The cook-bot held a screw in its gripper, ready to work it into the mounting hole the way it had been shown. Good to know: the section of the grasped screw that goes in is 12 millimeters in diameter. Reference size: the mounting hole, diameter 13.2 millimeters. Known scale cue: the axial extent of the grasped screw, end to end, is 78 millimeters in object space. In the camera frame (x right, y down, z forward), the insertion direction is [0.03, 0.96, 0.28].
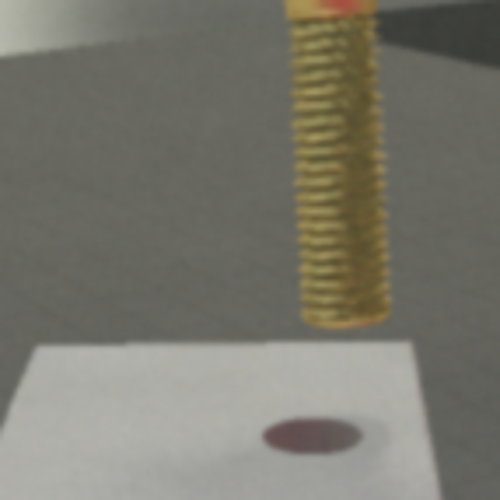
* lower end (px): (346, 318)
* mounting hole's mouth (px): (312, 435)
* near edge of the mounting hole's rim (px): (312, 455)
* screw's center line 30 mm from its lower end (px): (335, 90)
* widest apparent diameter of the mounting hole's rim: 101 px
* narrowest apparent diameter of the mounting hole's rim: 38 px
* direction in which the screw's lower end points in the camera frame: [0.06, 0.98, 0.20]
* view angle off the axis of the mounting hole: 68°
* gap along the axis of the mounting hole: 13.9 mm
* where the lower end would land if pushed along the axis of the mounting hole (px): (347, 416)
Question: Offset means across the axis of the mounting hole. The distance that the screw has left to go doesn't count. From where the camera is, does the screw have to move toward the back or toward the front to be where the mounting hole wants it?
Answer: front
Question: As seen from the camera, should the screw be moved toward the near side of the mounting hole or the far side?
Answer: near
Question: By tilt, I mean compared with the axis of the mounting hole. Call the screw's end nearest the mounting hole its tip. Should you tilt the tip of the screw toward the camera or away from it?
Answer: away
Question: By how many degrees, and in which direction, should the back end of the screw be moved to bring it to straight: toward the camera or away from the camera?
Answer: 5°, toward the camera
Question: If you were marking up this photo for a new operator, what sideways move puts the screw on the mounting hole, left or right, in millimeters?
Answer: Left, 4.7 mm
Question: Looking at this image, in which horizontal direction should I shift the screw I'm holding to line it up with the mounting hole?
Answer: To the left.
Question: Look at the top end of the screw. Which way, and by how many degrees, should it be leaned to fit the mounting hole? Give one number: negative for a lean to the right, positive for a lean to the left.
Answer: -2°
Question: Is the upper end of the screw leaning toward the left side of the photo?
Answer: Yes
